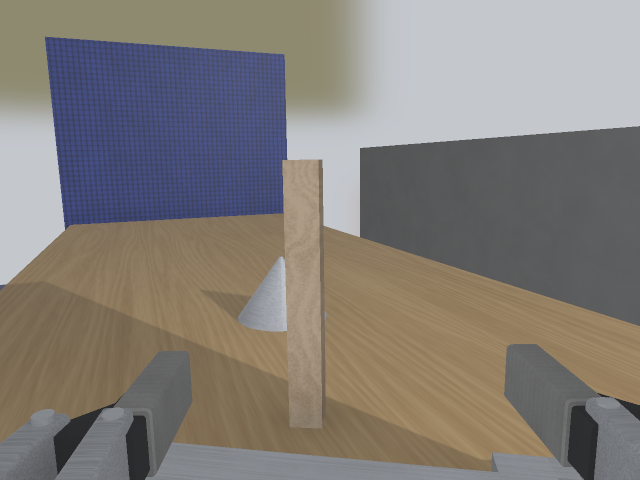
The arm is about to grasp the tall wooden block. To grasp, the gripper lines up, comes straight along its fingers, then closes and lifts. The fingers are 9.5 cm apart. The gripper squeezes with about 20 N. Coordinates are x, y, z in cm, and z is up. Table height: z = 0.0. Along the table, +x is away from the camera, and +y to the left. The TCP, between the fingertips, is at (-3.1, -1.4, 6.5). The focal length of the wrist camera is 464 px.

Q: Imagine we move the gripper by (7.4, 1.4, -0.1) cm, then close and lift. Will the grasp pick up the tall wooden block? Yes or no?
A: No

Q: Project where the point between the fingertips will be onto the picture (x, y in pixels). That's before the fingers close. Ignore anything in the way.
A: (308, 303)
